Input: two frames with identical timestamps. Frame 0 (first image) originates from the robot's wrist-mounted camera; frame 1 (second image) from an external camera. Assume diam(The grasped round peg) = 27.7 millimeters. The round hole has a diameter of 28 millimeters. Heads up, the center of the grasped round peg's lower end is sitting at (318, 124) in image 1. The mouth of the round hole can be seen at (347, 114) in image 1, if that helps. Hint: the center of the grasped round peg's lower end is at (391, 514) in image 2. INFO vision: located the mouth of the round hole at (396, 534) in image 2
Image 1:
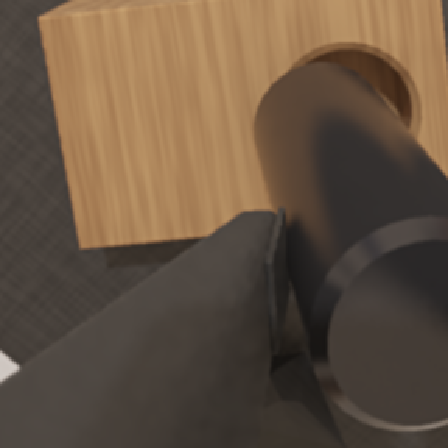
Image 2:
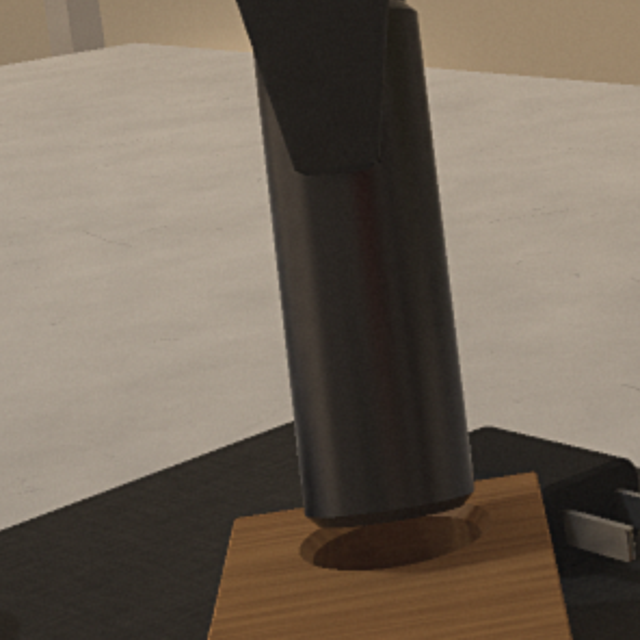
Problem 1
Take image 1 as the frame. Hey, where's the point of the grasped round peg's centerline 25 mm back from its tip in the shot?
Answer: (339, 165)

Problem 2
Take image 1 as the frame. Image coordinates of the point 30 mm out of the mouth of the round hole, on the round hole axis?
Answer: (342, 165)

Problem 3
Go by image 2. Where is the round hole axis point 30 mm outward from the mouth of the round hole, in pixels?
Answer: (372, 358)

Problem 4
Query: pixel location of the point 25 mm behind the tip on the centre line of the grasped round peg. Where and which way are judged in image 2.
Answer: (373, 360)

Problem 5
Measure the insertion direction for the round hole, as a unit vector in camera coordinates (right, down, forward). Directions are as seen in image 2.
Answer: [0.11, 0.99, 0.11]

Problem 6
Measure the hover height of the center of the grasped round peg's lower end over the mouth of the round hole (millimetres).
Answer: 5

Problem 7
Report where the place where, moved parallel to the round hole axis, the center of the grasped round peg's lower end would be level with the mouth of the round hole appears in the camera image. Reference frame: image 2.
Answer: (395, 546)

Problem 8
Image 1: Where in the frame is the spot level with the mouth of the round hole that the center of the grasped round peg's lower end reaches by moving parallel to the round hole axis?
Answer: (320, 116)

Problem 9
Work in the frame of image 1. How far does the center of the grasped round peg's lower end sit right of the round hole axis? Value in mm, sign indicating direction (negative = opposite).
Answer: -6

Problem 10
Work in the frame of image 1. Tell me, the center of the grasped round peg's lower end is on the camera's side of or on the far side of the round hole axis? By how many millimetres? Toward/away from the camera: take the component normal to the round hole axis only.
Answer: 2 mm to the far side

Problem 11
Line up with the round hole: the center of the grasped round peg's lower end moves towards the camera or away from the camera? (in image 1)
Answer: Towards

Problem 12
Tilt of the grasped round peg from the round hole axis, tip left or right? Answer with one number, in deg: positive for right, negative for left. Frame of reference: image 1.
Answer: -12

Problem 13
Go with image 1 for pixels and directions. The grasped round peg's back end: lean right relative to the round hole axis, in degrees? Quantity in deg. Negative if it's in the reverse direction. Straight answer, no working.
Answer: 12

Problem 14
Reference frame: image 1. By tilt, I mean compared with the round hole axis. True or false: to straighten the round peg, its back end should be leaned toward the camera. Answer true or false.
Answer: false

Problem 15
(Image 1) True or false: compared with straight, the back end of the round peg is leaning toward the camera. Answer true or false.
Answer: true

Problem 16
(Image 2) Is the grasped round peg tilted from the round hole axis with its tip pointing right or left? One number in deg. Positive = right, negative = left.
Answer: -1
